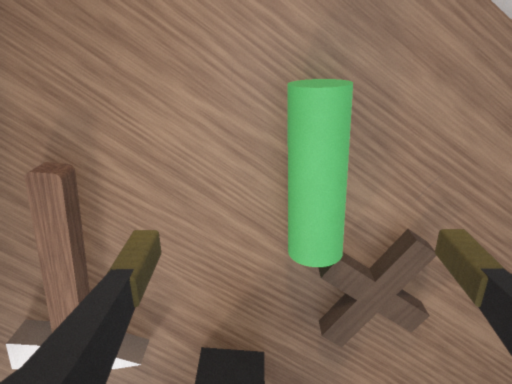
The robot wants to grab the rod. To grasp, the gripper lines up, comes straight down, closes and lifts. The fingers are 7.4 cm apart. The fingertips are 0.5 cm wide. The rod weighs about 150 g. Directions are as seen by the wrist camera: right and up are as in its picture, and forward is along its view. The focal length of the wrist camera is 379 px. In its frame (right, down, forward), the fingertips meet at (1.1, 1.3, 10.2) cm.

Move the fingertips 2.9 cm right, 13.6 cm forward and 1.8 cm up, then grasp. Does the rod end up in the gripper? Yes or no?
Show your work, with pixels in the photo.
Open fingertips: (261, 185) and (379, 184)
Their height above the table: 4.8 cm
Way in: clear.
Between the pads: nothing. They close 0.7 cm short of it.
Answer: No
